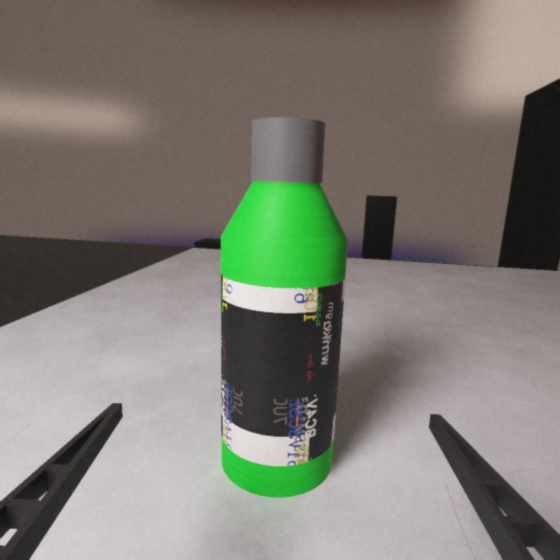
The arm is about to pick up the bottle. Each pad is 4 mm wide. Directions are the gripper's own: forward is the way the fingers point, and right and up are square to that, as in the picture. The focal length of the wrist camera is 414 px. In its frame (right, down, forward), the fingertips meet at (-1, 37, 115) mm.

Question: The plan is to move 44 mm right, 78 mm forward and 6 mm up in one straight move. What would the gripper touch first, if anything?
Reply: The bottle
